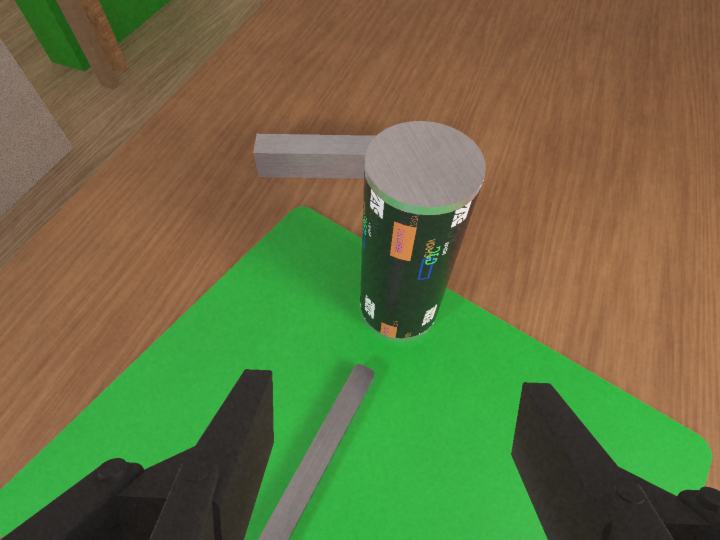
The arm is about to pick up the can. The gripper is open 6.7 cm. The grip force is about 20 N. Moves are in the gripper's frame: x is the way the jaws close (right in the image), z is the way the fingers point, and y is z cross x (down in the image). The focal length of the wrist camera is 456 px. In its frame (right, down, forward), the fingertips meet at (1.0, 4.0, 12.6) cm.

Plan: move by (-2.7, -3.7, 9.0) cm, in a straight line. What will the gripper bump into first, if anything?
The can

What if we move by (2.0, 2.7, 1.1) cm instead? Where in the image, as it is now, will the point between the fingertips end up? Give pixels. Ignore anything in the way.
(449, 471)

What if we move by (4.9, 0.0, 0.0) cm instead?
(572, 422)

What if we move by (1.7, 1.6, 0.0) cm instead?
(449, 466)
